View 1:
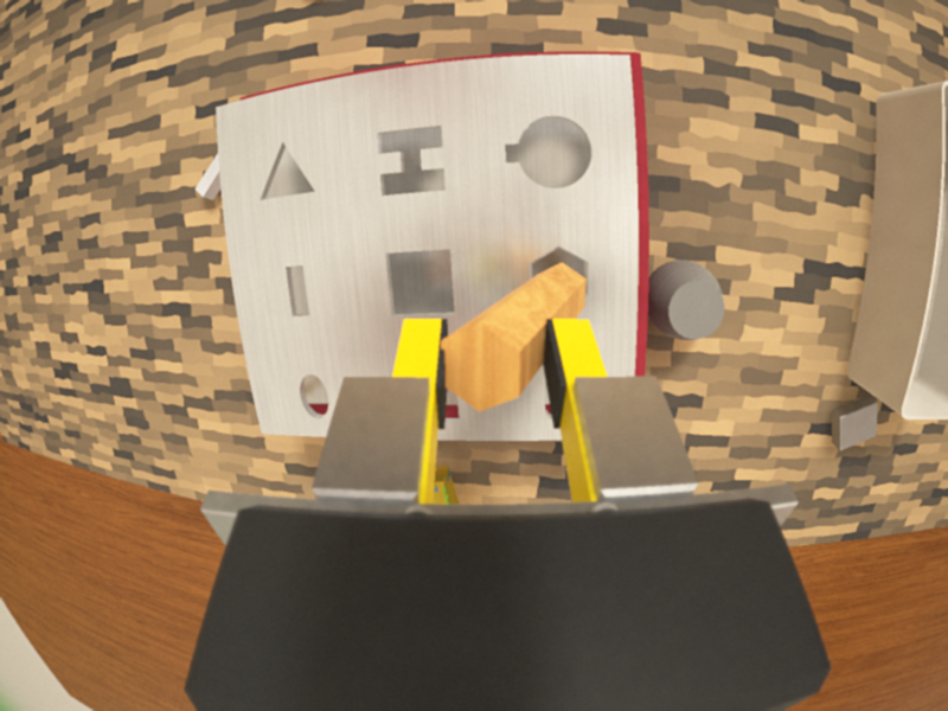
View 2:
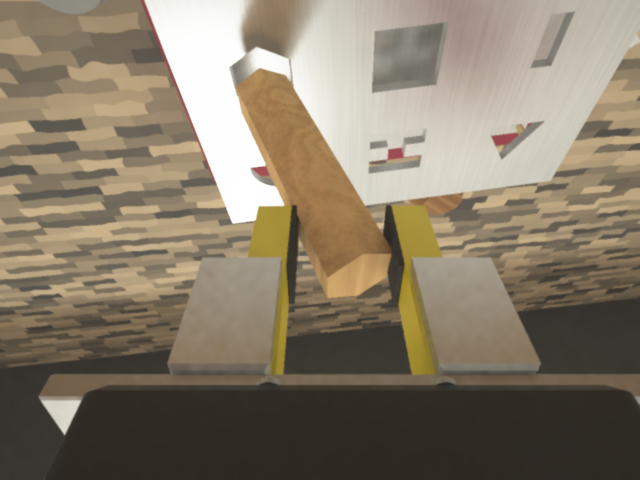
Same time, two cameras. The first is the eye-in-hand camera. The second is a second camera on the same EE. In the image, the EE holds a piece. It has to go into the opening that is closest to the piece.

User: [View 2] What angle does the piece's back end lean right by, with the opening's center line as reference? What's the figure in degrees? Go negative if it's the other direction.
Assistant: 15.2
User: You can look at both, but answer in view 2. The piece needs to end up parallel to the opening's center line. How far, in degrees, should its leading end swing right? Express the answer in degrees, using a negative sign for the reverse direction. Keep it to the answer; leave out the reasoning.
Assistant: 15.2
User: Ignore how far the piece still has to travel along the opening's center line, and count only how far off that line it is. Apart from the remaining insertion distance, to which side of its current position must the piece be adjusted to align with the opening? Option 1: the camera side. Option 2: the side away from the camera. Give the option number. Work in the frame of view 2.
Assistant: 2
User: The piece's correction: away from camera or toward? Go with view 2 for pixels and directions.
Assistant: Away from the camera.
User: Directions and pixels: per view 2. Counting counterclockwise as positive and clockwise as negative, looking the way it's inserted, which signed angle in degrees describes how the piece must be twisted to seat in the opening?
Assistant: 3.4°
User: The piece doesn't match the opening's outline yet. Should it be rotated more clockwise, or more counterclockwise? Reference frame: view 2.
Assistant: It should be rotated more counterclockwise.
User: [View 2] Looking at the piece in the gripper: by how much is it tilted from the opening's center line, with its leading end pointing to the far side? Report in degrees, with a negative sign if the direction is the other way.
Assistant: 2.9
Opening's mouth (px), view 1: (559, 279)
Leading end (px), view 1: (560, 290)
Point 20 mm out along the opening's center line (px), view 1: (561, 286)
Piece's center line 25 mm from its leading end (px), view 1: (547, 303)
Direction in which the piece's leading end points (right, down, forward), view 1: [0.38, -0.33, 0.87]
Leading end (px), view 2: (263, 93)
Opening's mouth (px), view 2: (262, 78)
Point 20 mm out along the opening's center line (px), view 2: (264, 107)
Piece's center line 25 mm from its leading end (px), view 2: (281, 128)
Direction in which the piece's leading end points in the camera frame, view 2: [-0.38, -0.75, 0.54]
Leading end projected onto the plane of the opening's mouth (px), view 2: (261, 73)
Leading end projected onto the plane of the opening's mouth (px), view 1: (559, 285)
